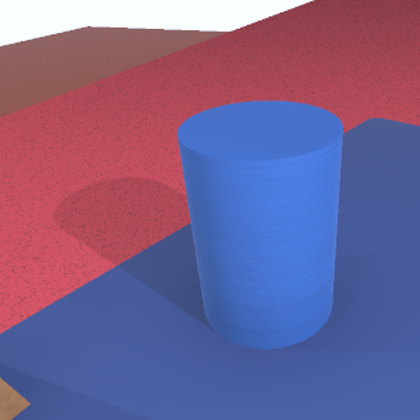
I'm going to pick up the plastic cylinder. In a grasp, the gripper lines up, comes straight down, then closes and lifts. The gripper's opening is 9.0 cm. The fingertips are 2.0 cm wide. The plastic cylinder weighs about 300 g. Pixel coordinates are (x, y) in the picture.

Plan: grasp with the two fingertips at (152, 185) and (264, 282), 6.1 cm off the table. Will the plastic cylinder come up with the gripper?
No
